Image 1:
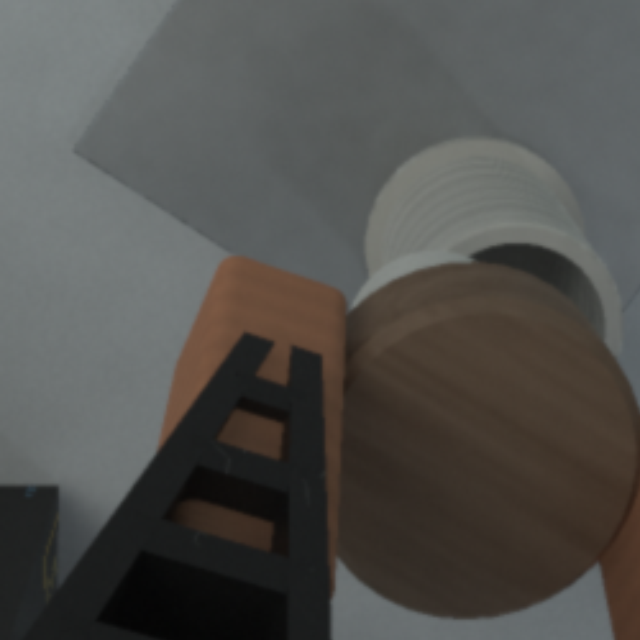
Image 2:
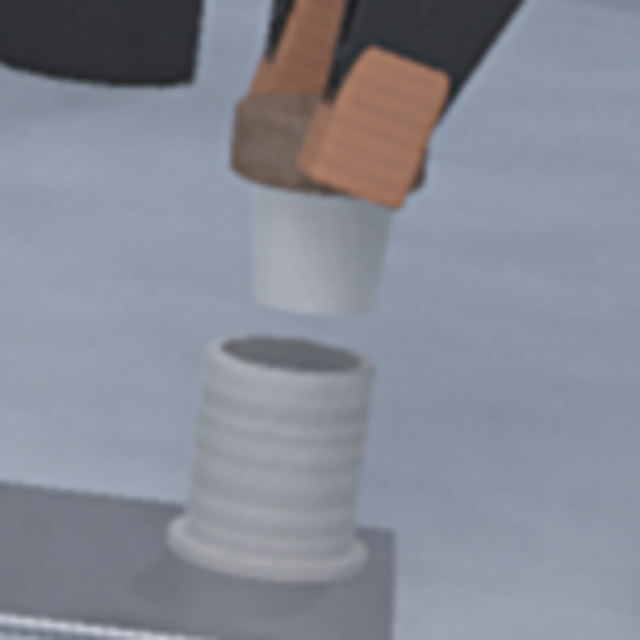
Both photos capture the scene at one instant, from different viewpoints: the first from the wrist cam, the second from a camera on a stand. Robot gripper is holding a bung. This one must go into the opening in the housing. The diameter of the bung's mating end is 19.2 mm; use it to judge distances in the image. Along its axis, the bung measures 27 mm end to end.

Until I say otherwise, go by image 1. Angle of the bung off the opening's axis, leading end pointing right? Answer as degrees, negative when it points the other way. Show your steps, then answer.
Leading end at (431, 333)
20 mm back along its center line: (465, 426)
If it were straight, that would be at (458, 428)
The difference has a component of 7.5 px right
At about 12.04 px/mm, that's 7.5 / 12.04 = 0.6 mm
Its rear end leans asin(0.6 / 20) = 2° that way, so its leading end points left
Answer: -2

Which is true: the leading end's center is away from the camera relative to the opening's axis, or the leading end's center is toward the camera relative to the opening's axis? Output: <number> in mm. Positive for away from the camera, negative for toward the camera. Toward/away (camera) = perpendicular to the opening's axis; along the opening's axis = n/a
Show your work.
Image 1: leading end at (431, 333), opening at (513, 332)
Image 2: leading end at (314, 302), opening at (291, 354)
Let g be the gap along the axis, d the offset away from image 1's camera, and s the offset to the right in image 1
s ≈ -7.9 mm
In image 1 it looks -3.1 mm out along the axis: 0.42 g + 0.91 d + 0.06 s = -3.1
In image 2 it looks 7.5 mm out along the axis: 0.98 g + 0.18 d + 0.13 s = 7.5
Solving: g = 10.1 mm, d = -7.5 mm
Answer: -7.5
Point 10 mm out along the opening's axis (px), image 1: (531, 372)
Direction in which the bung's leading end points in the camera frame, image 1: [-0.11, -0.12, 0.99]
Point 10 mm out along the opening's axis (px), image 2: (299, 285)
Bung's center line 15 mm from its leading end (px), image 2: (325, 194)
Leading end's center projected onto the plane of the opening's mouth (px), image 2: (304, 373)
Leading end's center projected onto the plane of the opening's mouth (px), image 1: (420, 295)

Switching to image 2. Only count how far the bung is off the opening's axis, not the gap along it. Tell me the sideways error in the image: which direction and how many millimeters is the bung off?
Right, 2.2 mm
